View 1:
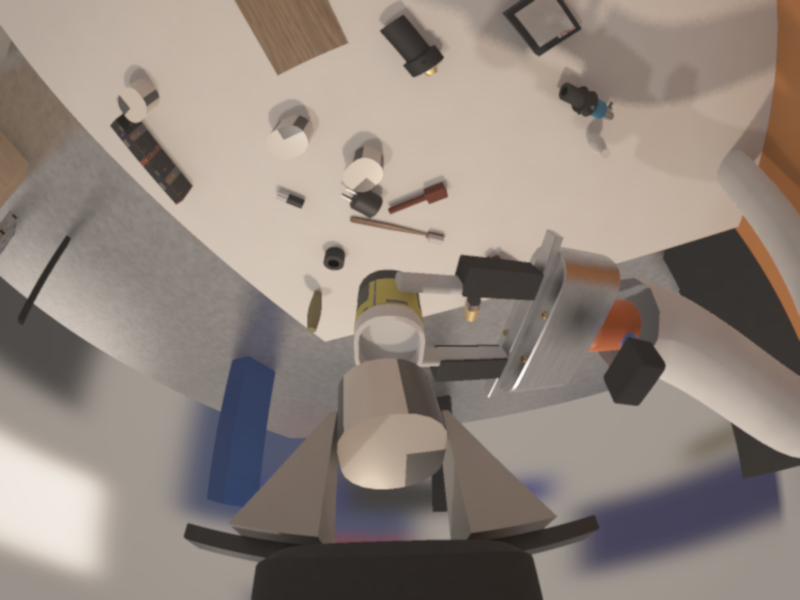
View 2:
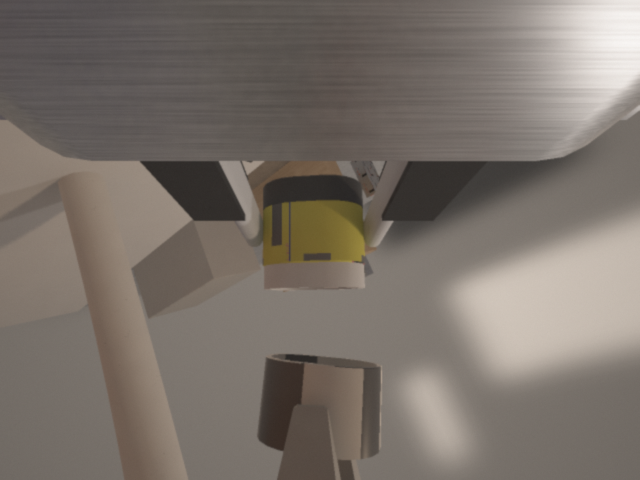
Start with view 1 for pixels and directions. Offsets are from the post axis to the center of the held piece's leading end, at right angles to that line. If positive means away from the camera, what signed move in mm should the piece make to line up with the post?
-3 mm
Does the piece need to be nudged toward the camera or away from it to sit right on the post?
Toward it
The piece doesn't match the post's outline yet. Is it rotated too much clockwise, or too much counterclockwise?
It's rotated too much counterclockwise.
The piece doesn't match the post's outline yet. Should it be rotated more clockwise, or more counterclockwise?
It should be rotated more clockwise.
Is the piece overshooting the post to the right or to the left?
left
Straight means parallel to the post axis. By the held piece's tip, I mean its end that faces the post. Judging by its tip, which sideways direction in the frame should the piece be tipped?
Right
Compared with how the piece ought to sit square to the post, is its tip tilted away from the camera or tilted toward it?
Away from the camera
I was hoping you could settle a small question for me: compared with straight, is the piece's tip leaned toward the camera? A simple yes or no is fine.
No
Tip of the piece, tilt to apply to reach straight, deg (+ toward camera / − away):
5°
